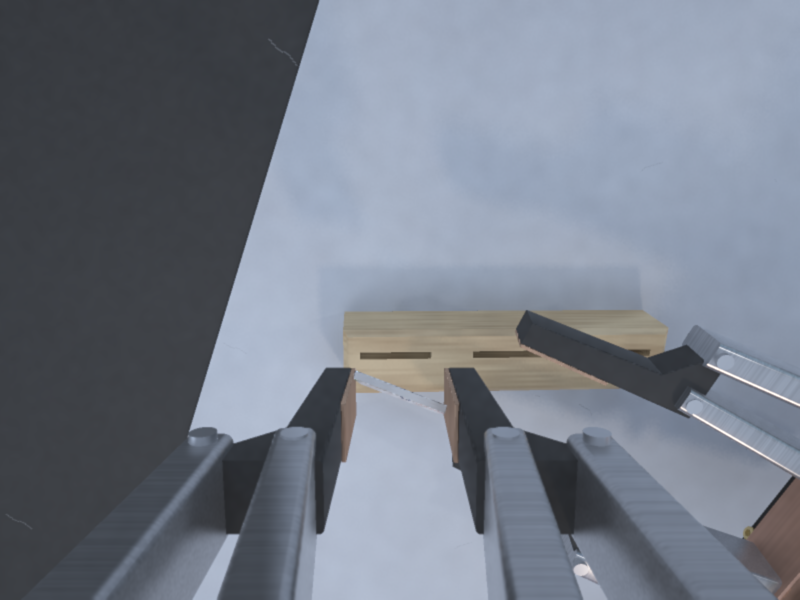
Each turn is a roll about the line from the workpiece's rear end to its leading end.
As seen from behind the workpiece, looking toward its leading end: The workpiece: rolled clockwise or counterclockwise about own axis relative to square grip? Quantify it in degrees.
Clockwise, 20.8°
